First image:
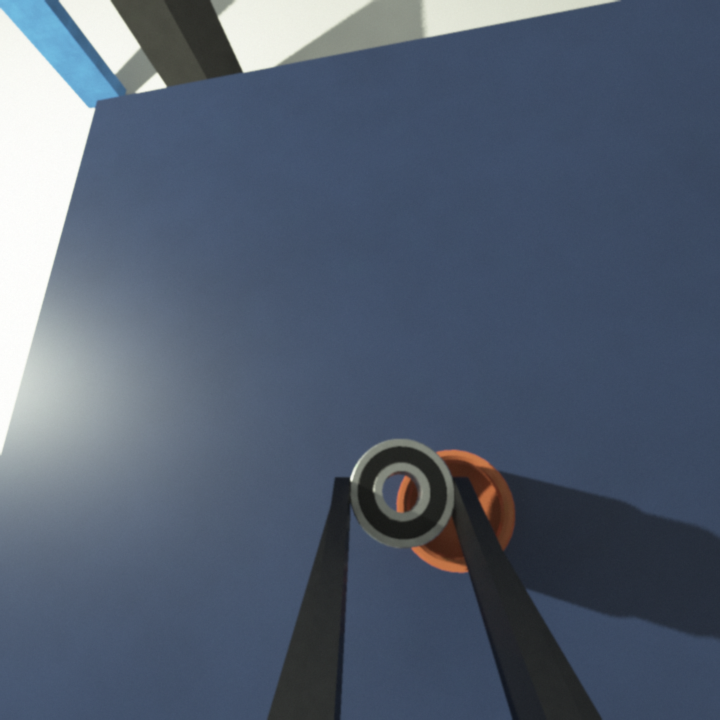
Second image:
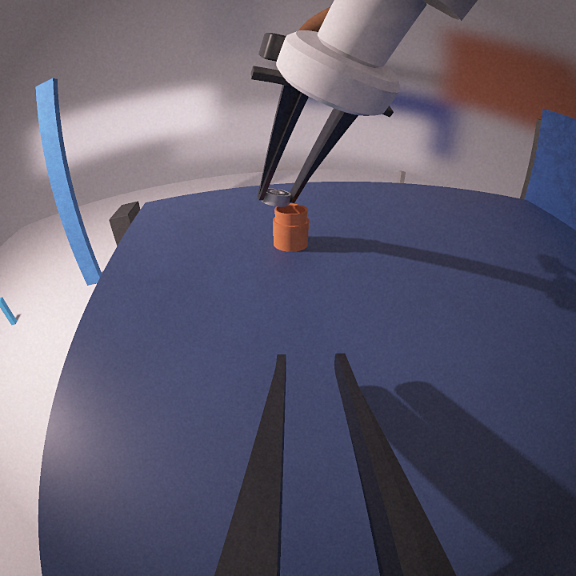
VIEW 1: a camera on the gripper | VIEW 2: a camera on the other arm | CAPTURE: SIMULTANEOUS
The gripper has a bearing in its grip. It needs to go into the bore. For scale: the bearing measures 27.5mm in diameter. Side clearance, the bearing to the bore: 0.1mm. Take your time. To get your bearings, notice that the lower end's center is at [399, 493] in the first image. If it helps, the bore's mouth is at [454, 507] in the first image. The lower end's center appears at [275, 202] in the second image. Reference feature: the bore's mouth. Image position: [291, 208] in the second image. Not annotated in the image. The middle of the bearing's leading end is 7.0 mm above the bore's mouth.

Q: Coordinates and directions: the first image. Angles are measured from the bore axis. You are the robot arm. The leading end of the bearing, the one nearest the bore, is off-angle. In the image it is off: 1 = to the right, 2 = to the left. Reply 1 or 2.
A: 2
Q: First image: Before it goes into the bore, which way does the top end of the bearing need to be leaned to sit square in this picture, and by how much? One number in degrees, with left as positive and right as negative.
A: 10°
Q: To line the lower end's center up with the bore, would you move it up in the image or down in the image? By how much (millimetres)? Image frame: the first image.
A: down, 3.7 mm
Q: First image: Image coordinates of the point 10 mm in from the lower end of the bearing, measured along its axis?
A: [402, 491]
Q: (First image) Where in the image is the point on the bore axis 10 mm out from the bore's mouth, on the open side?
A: [455, 506]
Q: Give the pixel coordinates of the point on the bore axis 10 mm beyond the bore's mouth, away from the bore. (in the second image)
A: [291, 199]
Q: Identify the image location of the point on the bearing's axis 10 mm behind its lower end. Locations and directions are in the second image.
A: [277, 192]
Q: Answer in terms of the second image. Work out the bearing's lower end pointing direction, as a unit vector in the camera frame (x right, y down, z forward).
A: [-0.18, 0.81, 0.56]
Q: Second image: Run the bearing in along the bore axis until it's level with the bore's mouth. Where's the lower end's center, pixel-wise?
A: [275, 208]
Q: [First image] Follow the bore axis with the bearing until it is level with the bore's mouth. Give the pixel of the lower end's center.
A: [401, 494]
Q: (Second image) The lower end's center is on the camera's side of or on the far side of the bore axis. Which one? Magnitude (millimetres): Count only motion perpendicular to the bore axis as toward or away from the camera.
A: camera's side, 0.5 mm
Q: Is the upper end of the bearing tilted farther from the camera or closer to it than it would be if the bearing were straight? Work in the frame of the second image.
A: farther
